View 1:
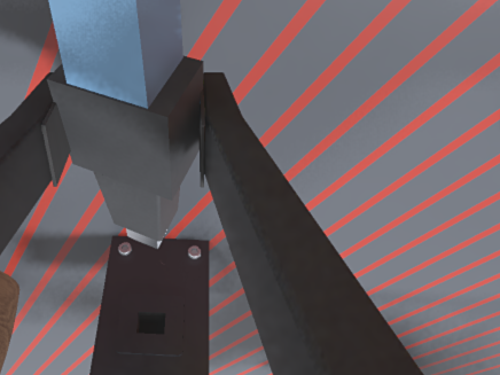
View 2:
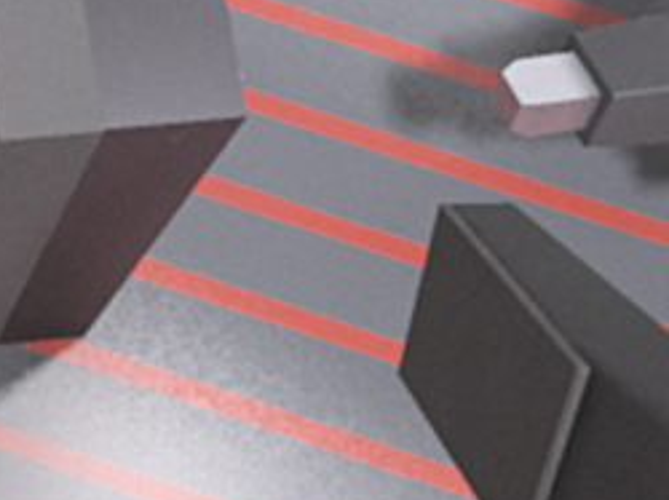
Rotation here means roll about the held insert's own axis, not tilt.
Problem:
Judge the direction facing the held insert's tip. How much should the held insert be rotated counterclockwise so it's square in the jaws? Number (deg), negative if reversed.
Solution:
-23
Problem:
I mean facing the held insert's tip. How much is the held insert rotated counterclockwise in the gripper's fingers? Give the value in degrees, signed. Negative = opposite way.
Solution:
23
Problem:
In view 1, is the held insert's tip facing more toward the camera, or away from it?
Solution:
Away
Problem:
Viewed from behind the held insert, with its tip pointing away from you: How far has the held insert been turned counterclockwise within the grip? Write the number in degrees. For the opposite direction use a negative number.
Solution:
-23
